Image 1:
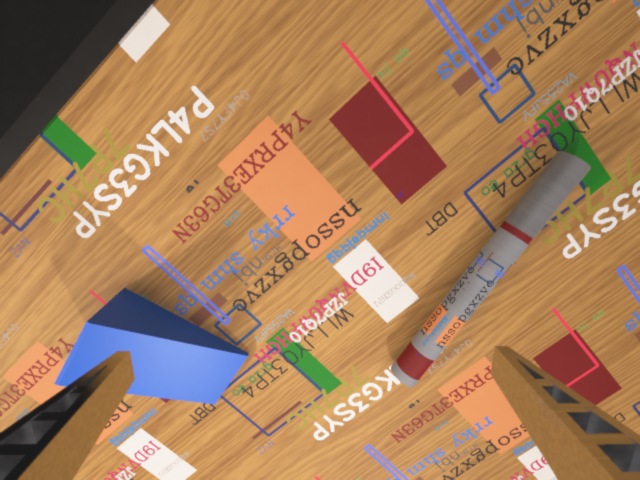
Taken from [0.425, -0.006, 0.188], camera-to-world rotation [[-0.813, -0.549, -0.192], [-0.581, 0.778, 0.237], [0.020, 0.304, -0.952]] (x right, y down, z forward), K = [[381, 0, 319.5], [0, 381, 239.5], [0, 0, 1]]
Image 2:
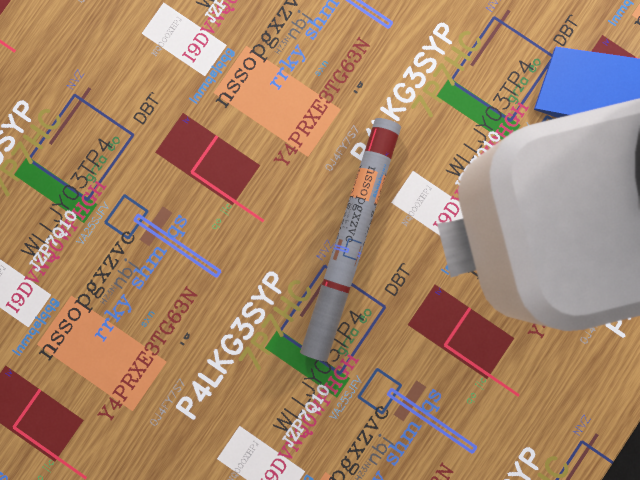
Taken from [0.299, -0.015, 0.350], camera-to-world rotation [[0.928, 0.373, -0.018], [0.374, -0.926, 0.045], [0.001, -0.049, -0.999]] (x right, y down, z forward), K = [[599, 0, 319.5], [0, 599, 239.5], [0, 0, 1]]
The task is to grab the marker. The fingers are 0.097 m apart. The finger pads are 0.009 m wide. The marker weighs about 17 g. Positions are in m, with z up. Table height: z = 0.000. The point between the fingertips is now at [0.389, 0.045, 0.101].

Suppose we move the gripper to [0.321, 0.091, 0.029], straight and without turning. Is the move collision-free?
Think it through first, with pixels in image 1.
Path of the gripper's tip: [314, 362] to [370, 404]
Height above the table: 0.101 m to 0.029 m
Nothing is in the way.
Answer: Yes

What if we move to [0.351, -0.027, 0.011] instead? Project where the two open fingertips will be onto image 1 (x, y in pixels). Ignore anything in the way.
[365, 176] and [571, 175]

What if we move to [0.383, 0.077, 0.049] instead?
[165, 349] and [396, 346]

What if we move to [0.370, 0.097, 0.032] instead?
[180, 372] and [382, 369]

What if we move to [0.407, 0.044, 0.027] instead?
[171, 239] and [390, 238]

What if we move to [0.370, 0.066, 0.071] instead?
[189, 381] and [454, 377]

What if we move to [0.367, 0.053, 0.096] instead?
[194, 409] and [520, 403]

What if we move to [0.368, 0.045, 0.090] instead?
[210, 377] and [526, 372]

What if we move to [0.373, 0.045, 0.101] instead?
[184, 393] and [533, 387]
